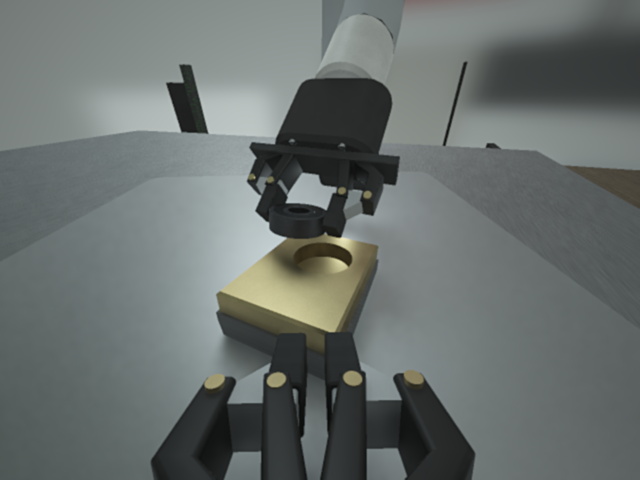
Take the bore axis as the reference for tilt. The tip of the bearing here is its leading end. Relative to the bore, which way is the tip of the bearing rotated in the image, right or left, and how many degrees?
Left, 3 degrees

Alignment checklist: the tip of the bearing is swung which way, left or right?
left

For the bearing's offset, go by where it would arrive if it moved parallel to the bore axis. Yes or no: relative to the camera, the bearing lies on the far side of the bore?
Yes

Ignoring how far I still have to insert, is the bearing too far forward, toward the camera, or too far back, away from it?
It's too far back.

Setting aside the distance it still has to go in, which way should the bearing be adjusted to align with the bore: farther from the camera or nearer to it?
Nearer

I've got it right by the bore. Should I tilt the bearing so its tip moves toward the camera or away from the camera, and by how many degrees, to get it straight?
Tip away from the camera, 5°

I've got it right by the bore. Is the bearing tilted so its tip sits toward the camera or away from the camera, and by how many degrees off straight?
Tip toward the camera, 5°

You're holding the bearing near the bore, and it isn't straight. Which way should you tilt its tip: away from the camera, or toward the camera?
away

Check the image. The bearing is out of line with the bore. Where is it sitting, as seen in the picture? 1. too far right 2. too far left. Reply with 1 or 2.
2
